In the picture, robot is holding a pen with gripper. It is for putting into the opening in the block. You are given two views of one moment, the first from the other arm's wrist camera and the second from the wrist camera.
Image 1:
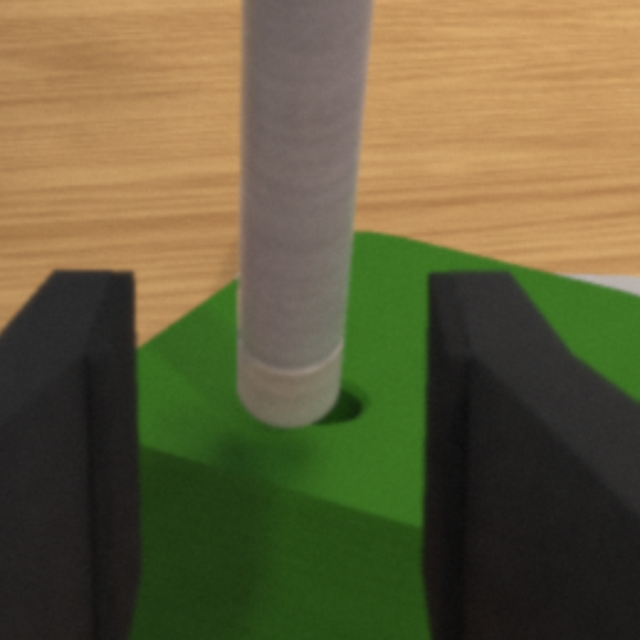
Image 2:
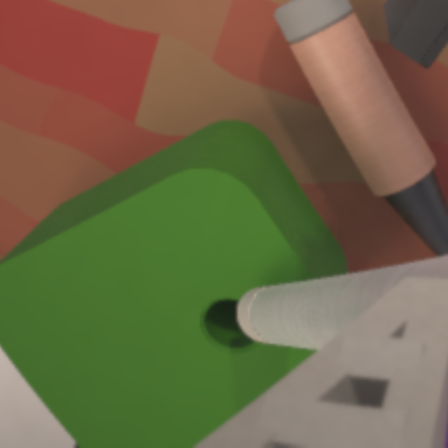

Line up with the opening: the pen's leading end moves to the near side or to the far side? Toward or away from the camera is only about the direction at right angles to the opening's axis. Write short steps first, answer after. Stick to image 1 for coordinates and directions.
Image 1: leading end at (287, 388), opening at (312, 398)
Image 2: leading end at (264, 314), opening at (231, 325)
Let g be the gap along the axis, d the offset away from image 1's camera, and s the offset to the right in image 1
s ≈ -2.7 mm
In image 1 it looks 0.8 mm out along the axis: 0.9 g + 0.44 d = 0.8
In image 2 it looks -3.8 mm out along the axis: 0.47 g + 0.83 d - 0.3 s = -3.8
Solving: g = 5.0 mm, d = -8.4 mm
Answer: far side

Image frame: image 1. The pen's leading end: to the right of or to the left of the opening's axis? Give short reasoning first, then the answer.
Leading end at (287, 388), opening at (312, 398)
Gap along the axis ≈ 5.0 mm
Pushed straight in, it lands at (284, 430)
Its miss has a component of 25.1 px left
Scale that way ≈ 9.3 px/mm
Offset = 25.1 / 9.3 = 2.7 mm
Answer: left

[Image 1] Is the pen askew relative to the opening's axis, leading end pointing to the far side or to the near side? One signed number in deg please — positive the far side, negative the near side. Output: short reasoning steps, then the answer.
If it were straight, the pen would be seen about 64° from end-on
It's seen about 32° from end-on
Its rear end leans 64 - 32 = 32° to the near side, so its leading end points to the far side
Answer: +32
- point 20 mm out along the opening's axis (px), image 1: (326, 227)
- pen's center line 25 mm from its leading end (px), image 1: (295, 248)
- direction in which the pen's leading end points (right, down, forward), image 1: [-0.03, 0.52, 0.86]
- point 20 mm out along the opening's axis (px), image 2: (221, 376)
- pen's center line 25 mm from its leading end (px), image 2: (300, 315)
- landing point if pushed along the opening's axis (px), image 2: (265, 303)
